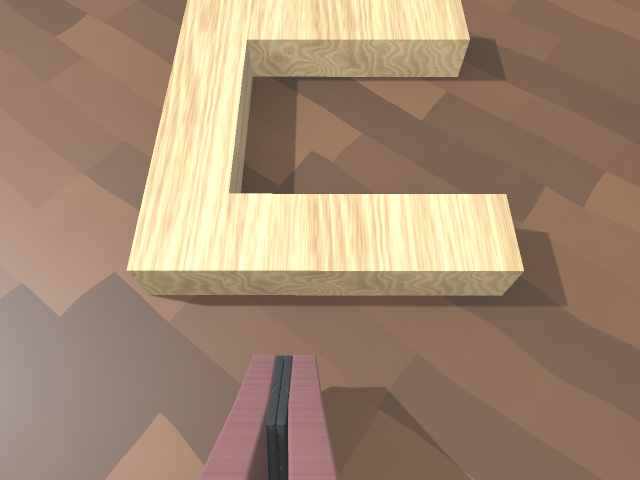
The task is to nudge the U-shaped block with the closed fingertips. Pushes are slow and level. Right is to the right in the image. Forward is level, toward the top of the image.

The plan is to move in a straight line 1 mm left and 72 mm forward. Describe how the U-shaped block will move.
It slides along with almost no turn.
